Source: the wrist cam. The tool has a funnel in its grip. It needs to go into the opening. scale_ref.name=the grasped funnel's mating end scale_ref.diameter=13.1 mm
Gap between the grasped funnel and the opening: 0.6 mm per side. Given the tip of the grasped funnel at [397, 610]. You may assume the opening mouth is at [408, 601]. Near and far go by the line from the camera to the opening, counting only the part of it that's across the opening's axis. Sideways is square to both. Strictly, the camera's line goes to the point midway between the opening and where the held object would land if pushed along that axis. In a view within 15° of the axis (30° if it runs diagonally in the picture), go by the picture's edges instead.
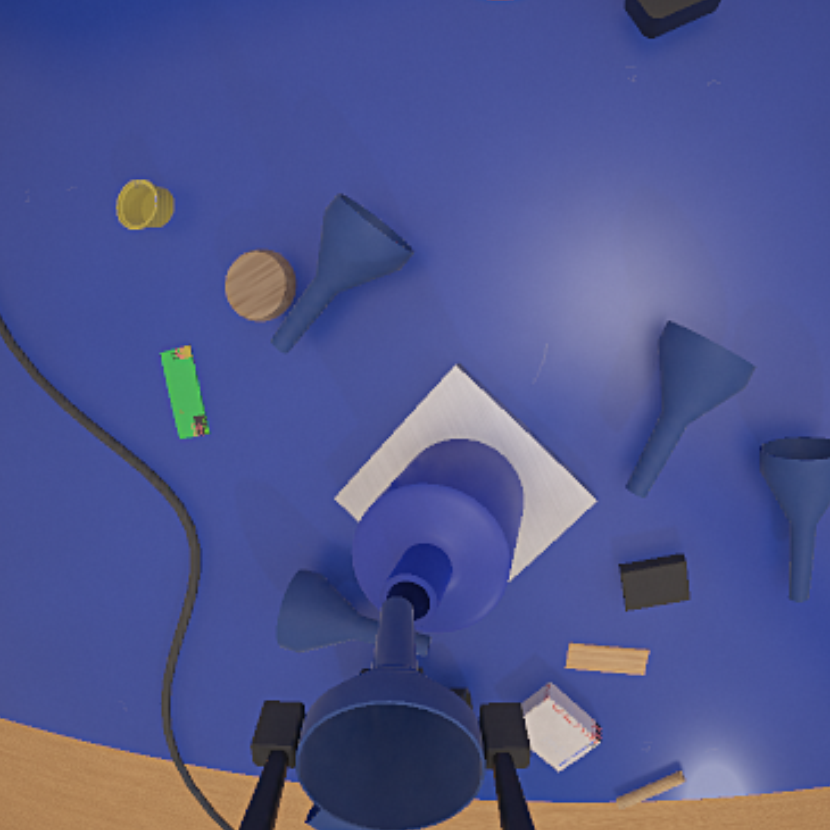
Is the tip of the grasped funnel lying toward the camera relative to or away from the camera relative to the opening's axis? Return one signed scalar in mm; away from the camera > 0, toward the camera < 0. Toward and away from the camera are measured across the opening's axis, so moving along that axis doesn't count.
4.1
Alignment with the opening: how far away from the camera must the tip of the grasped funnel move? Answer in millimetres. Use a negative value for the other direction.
-4.1
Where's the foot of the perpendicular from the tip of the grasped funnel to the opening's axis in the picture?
[407, 603]
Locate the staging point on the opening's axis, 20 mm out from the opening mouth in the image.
[392, 630]
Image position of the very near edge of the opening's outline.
[417, 584]
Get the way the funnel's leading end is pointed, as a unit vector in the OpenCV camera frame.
[0.00, -0.31, 0.95]
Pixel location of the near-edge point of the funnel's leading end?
[403, 597]
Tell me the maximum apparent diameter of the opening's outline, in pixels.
45
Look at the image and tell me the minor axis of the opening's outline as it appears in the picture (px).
38
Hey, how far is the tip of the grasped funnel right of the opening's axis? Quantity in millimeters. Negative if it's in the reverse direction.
-1.8
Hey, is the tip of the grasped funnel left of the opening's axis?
Yes
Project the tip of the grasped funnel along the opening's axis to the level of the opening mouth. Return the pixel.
[398, 608]
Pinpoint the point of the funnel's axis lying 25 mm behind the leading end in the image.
[395, 654]
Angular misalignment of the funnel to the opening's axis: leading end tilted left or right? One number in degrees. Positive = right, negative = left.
-13
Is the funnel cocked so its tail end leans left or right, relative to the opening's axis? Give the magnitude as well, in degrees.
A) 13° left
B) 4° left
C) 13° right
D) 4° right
C
